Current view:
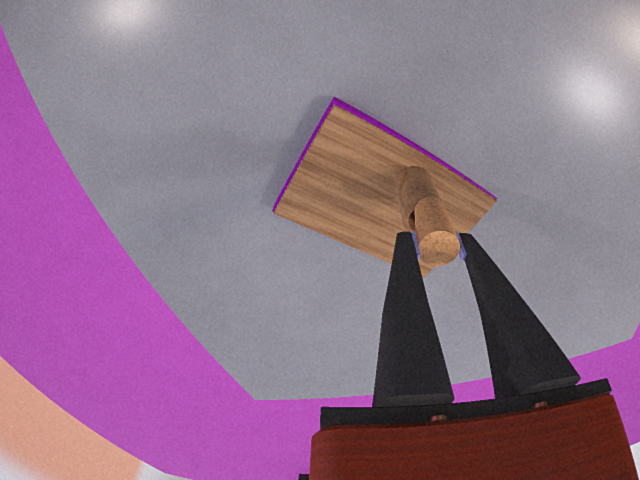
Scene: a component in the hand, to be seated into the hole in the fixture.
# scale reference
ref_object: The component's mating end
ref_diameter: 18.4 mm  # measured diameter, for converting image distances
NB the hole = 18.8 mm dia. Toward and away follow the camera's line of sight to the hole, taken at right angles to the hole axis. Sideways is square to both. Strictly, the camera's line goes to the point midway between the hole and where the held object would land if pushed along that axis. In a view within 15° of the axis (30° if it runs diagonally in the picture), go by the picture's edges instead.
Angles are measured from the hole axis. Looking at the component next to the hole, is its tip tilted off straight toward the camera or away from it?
Its tip is tilted off away from the camera.

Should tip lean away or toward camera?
toward

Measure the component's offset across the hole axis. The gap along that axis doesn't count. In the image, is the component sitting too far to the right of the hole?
Yes

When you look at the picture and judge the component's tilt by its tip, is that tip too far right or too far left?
The tip is too far right.

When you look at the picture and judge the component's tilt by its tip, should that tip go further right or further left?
The tip should go further left.

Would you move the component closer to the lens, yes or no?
No
